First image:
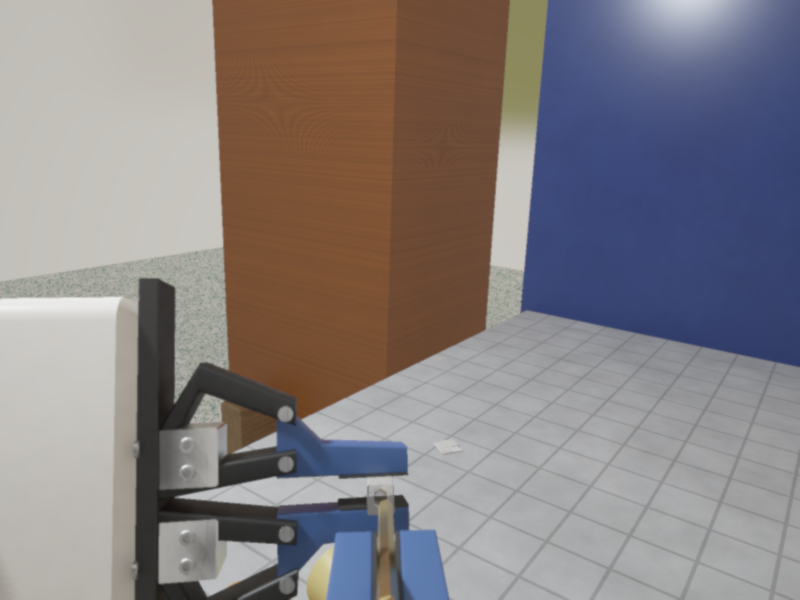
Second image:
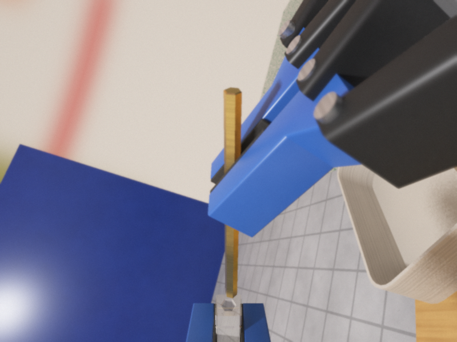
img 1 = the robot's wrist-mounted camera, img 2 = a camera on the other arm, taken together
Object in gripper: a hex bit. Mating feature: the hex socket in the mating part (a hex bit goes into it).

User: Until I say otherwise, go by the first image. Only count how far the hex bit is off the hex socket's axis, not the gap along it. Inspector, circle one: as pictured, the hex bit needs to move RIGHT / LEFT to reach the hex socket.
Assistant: Left

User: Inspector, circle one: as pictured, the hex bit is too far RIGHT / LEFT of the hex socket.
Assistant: Right

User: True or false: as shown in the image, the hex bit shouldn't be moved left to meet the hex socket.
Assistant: False

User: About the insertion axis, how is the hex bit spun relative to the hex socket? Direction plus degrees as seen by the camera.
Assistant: CW 15°

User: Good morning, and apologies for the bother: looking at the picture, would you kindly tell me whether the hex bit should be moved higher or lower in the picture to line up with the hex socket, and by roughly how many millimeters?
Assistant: Higher, by 0.9 mm
